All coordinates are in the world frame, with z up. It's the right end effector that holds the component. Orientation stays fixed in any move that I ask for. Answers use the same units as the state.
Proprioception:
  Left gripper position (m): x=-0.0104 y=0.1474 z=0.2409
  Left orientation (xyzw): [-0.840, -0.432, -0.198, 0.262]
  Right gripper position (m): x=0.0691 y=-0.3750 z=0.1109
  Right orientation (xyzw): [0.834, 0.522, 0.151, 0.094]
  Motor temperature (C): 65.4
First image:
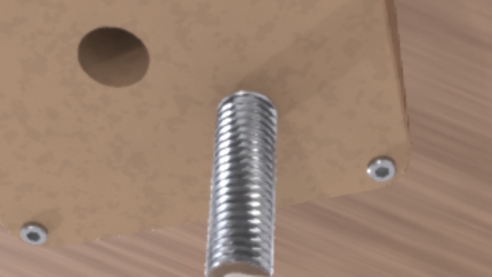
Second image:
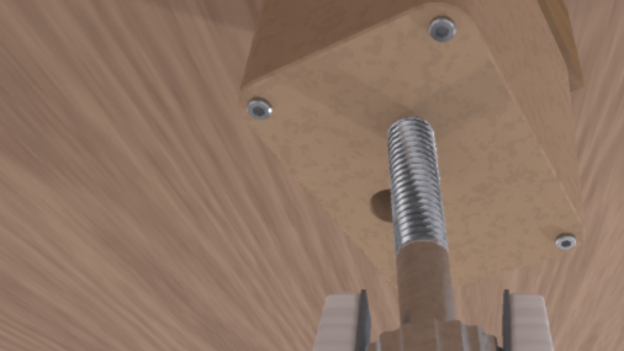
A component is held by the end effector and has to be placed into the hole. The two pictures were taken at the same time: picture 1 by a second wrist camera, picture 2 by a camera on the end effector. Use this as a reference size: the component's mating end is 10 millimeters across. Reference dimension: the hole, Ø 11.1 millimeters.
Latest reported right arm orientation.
[0.834, 0.522, 0.151, 0.094]

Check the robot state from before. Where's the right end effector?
x=0.0691 y=-0.3750 z=0.1109

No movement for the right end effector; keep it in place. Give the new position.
x=0.0691 y=-0.3750 z=0.1109
